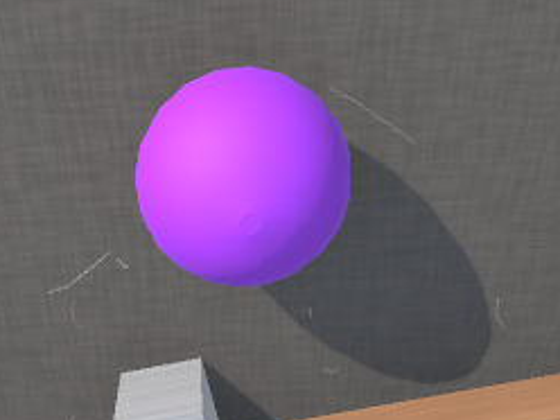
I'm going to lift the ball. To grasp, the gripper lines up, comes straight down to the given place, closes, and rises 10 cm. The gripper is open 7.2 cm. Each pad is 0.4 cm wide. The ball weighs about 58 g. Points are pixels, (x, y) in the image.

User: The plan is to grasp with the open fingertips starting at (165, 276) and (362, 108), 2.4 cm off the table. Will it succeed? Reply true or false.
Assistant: true
